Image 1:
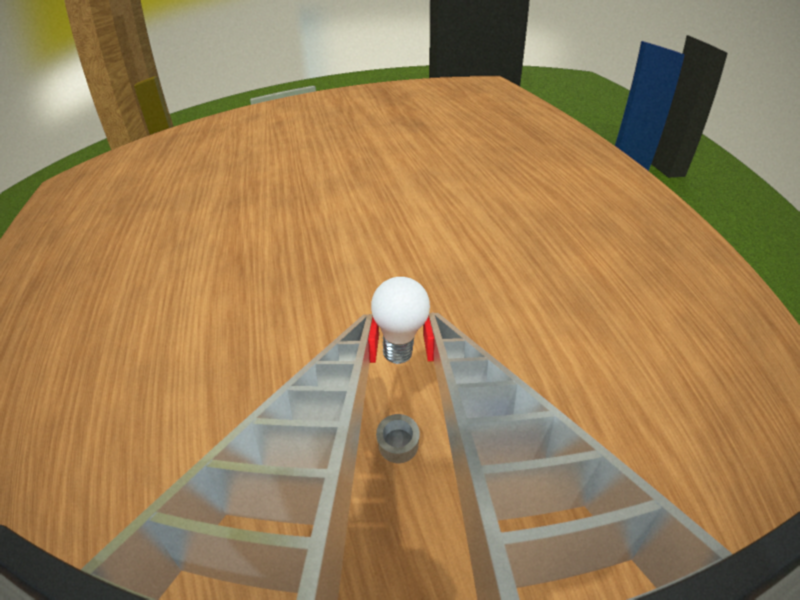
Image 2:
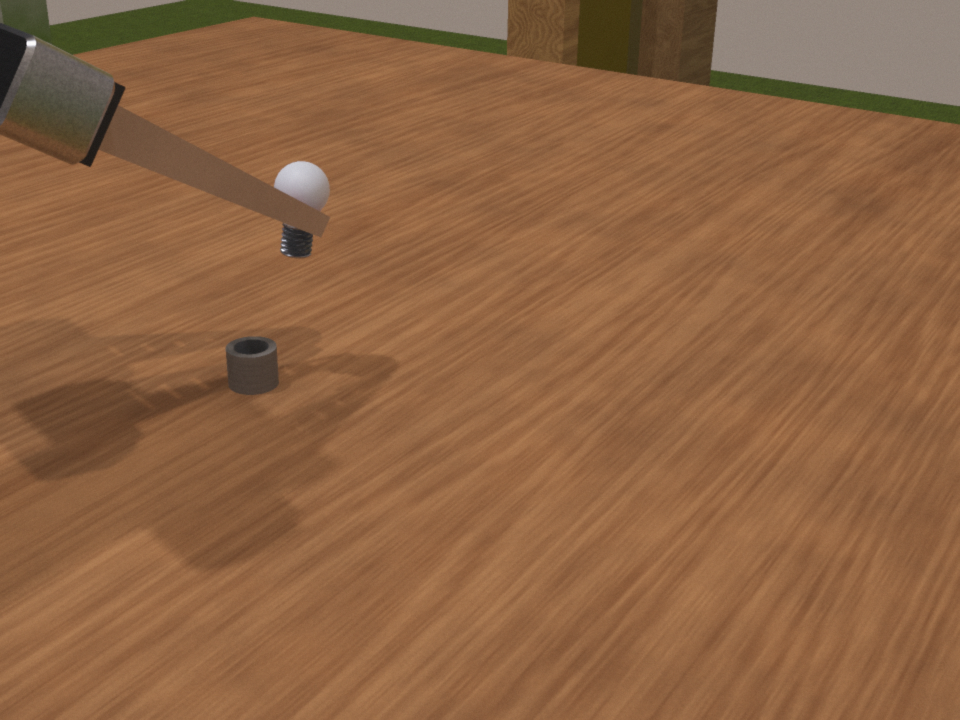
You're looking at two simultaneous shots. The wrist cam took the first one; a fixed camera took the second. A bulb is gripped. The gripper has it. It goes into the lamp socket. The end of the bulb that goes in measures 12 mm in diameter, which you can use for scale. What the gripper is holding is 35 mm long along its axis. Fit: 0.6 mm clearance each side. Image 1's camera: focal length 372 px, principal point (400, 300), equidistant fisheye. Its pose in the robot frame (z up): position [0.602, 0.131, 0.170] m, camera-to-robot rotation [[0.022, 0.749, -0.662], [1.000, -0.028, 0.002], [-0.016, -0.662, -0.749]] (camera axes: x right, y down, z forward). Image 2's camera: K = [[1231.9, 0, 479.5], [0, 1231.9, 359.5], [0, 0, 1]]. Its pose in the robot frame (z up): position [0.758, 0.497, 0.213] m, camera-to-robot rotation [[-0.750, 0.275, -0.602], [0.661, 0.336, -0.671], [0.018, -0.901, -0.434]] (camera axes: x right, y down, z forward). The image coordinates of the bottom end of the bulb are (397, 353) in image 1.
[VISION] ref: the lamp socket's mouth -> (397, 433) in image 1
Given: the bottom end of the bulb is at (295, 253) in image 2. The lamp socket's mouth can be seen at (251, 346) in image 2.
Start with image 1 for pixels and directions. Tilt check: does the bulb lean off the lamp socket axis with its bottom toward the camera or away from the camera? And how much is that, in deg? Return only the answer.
toward, 7°

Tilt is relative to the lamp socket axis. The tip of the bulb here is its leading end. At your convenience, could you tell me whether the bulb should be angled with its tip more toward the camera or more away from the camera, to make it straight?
Away

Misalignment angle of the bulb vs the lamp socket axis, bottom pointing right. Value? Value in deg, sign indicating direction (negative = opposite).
-4

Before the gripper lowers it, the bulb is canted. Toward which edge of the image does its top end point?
Right

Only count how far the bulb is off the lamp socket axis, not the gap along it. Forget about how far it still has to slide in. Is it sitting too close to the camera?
No

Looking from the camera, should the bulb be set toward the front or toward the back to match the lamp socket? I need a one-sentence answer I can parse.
It should be set toward the front.
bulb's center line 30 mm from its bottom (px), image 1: (401, 295)
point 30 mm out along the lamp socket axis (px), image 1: (396, 404)
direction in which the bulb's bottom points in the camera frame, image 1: [-0.05, 0.75, 0.66]
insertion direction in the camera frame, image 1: [0.02, 0.66, 0.75]
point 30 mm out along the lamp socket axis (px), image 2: (246, 272)
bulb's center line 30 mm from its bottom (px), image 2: (303, 175)
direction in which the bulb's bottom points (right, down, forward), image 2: [-0.15, 0.90, 0.40]
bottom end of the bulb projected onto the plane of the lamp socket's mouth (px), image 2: (299, 332)
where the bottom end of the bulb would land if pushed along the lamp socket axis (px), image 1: (399, 391)

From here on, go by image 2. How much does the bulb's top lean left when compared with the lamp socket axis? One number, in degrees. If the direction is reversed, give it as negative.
-8

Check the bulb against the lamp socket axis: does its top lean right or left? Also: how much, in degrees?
right, 8°
